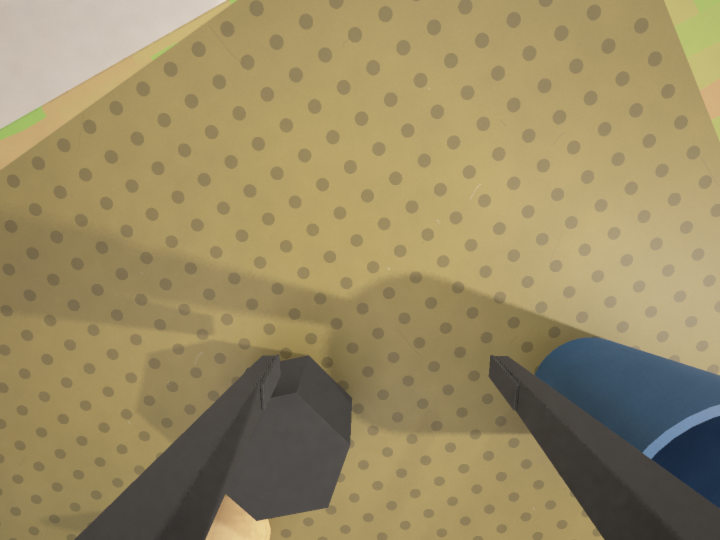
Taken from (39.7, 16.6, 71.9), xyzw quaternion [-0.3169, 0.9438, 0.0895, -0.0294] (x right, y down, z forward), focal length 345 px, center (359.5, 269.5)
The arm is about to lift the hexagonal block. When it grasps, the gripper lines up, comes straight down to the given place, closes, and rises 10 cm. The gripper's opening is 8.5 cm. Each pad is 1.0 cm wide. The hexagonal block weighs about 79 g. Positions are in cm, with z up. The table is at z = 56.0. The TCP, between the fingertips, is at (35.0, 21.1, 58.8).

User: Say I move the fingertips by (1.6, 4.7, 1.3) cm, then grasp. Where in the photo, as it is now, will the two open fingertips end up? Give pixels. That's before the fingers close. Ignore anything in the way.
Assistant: (168, 447) and (389, 448)

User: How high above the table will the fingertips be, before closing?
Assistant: 4.1 cm

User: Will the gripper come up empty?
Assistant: Yes

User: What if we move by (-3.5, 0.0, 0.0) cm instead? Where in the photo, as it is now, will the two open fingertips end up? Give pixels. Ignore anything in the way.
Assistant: (348, 412) and (552, 412)

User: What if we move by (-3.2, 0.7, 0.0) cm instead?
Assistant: (333, 419) and (535, 420)

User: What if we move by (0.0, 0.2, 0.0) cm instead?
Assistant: (276, 369) and (485, 369)
